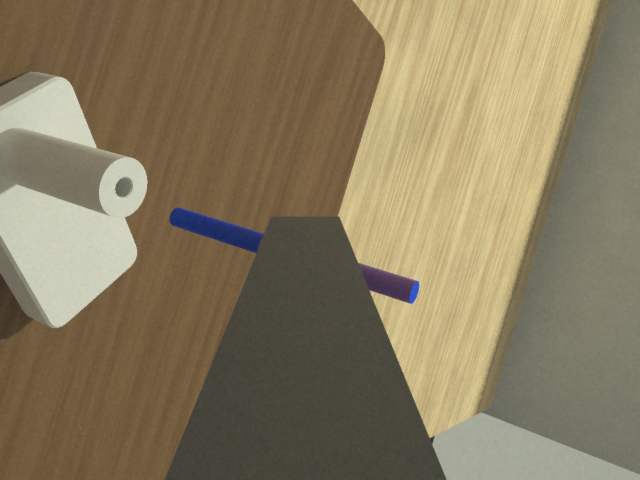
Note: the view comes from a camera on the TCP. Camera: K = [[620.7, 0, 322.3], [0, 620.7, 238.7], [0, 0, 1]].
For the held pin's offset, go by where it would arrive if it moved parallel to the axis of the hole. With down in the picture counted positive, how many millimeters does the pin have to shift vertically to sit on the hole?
-2.7 mm
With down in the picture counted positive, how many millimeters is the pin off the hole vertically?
2.7 mm
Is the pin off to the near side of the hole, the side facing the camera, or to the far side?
far
